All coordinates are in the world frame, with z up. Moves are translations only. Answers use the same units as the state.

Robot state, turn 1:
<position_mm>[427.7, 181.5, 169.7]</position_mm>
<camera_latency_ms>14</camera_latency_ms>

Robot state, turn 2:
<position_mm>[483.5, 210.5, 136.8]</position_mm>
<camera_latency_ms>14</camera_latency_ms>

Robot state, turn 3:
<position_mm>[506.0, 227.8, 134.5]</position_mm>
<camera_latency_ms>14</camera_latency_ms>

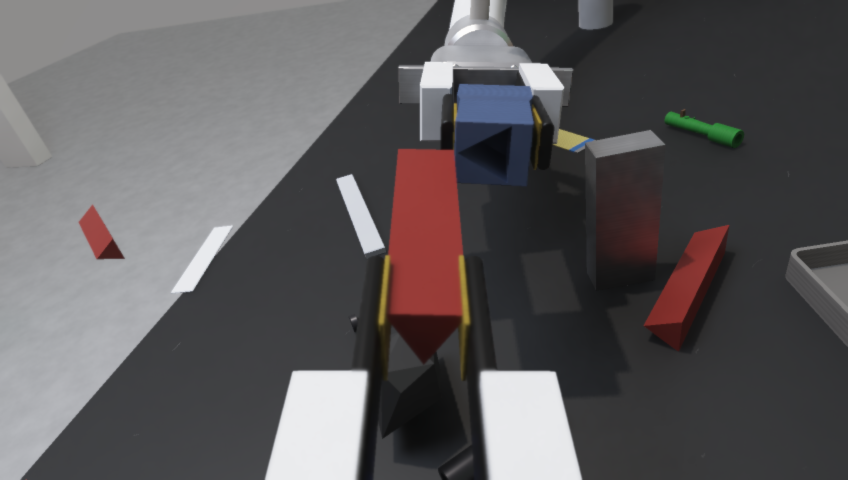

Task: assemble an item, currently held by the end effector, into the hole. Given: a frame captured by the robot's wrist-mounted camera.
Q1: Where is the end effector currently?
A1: [506.0, 227.8, 134.5]
